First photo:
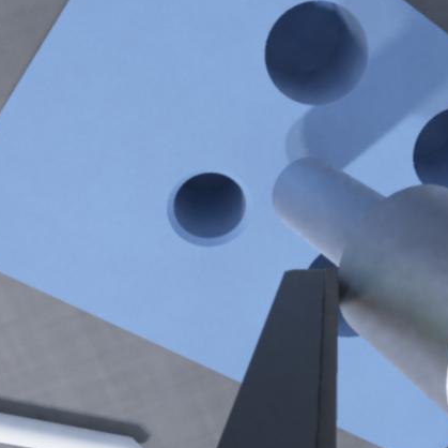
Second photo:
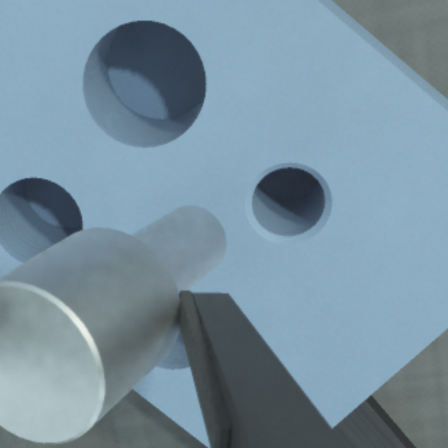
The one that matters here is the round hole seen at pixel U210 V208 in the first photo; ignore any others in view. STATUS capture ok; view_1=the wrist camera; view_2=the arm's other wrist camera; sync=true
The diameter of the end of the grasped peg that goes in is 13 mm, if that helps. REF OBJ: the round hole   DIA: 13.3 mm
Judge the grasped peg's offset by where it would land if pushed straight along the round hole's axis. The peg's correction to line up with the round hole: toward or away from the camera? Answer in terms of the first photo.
Away
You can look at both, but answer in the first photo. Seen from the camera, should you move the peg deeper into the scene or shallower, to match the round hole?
Deeper
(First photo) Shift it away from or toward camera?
Away
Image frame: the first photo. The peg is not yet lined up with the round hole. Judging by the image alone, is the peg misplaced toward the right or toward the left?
Toward the right
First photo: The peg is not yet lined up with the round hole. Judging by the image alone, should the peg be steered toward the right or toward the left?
Toward the left
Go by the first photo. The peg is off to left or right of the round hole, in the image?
Right
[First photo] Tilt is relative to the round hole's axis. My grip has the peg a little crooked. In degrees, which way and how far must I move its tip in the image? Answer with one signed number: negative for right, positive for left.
-17°
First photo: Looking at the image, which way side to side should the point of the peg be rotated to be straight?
Right
